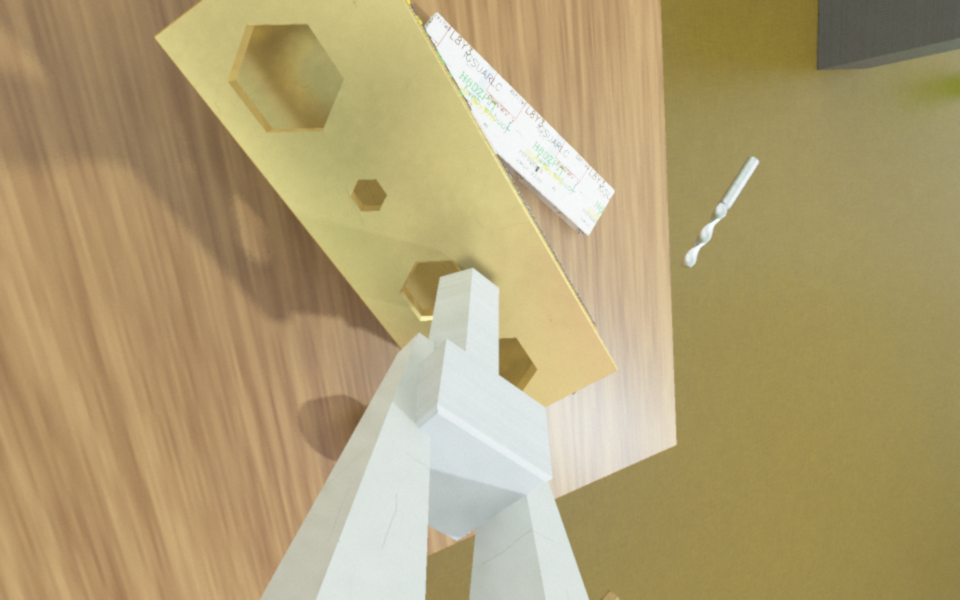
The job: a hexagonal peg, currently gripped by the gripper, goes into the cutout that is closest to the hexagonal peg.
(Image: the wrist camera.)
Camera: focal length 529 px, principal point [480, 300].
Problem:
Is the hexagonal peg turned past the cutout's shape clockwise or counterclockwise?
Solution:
counterclockwise
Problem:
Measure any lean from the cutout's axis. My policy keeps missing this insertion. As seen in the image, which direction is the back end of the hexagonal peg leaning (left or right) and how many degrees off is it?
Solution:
Left, 5.0 degrees
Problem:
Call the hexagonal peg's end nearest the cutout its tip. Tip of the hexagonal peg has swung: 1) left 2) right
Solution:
2
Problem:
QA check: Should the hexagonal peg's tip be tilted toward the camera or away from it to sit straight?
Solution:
The tip should be tilted 7.4° away from the camera.
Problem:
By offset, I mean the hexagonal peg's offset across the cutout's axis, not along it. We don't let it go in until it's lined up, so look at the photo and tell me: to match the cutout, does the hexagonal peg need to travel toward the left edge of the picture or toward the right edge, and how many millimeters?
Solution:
Toward the left edge, 10.0 mm
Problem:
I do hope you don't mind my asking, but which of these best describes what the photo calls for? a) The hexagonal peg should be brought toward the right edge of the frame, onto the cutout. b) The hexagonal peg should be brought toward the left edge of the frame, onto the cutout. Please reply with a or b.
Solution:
b
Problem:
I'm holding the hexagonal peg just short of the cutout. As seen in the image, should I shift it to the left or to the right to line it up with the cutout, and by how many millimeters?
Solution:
To the left, 10.0 mm
